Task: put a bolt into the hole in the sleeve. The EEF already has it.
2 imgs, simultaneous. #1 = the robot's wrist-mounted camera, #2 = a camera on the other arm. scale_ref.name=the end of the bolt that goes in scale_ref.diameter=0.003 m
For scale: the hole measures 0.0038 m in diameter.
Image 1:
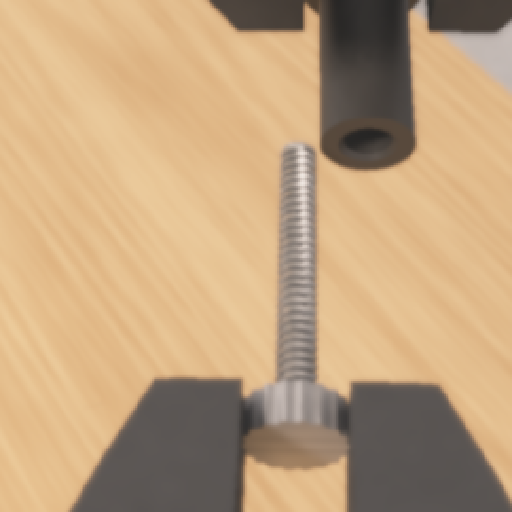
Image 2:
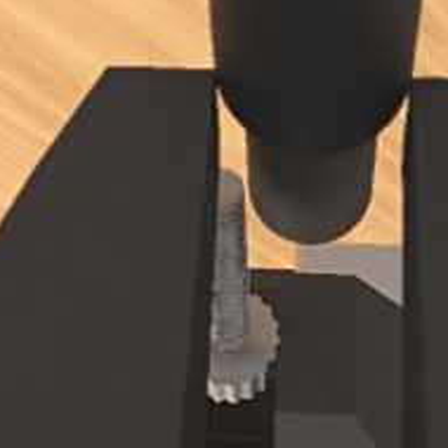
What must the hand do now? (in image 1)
Swing the bolt's back end 6 deg away from the camera, pivoting on its tip. Shift the bolt 6 mm right. Then guide it straight in.
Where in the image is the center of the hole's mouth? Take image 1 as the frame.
[368, 144]
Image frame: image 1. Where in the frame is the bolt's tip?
[298, 152]
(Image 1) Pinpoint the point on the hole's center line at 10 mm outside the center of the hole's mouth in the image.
[371, 257]
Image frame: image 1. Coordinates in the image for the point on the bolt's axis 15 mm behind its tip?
[296, 319]
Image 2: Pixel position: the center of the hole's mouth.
[310, 182]
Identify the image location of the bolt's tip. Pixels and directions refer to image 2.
[221, 188]
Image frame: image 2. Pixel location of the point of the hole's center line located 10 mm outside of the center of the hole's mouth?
[308, 243]
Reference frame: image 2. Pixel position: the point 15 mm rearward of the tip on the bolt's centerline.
[227, 295]
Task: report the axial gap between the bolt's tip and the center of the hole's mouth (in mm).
1
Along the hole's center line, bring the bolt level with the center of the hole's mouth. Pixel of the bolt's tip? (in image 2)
[220, 182]
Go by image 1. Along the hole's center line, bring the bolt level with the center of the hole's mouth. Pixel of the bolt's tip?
[298, 142]
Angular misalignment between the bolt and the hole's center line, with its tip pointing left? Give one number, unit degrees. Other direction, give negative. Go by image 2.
0
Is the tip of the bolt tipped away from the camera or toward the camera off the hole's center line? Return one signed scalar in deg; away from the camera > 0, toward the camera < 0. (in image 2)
6
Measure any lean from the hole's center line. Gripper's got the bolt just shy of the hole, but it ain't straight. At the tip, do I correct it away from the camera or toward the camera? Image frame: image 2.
Toward
